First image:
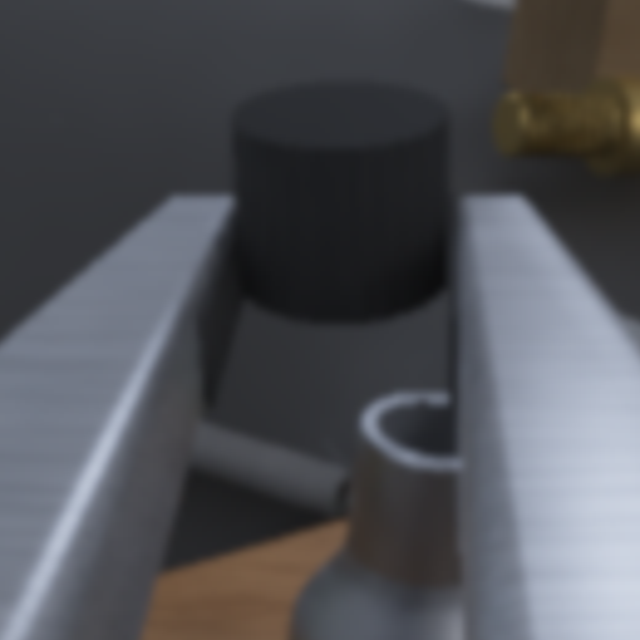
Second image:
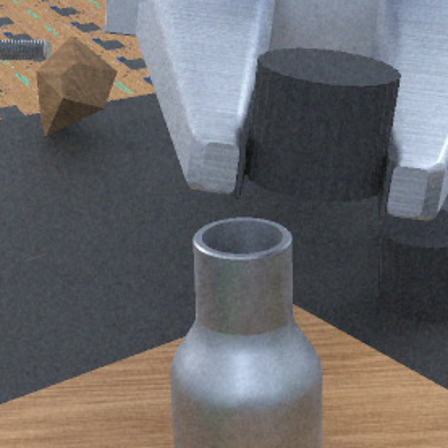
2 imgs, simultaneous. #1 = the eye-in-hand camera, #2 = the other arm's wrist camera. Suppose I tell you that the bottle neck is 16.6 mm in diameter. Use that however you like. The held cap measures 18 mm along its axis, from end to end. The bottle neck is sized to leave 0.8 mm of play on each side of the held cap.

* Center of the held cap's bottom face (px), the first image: [344, 278]
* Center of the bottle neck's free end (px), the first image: [439, 429]
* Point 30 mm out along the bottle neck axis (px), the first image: [481, 156]
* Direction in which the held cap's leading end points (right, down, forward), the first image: [0.00, 0.94, 0.33]
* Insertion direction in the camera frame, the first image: [-0.14, 0.95, 0.27]
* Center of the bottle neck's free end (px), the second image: [242, 236]
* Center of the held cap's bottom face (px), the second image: [312, 177]
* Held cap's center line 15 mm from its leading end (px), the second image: [325, 87]
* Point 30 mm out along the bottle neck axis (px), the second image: [237, 66]
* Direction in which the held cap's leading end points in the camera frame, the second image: [-0.07, 0.93, 0.36]
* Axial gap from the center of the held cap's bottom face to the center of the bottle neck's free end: 13.2 mm
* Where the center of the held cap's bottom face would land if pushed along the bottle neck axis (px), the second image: [312, 252]
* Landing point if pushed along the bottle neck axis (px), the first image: [330, 391]
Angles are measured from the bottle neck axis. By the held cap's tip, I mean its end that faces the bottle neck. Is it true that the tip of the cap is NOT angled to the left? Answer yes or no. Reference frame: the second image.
no
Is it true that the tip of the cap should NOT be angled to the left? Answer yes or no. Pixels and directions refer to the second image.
yes
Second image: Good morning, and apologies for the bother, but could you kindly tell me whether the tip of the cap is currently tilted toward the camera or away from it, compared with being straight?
Toward
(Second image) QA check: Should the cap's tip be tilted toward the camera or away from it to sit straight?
The tip should be tilted 3° away from the camera.
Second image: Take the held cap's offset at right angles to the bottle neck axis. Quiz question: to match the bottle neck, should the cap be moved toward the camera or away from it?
Away from it
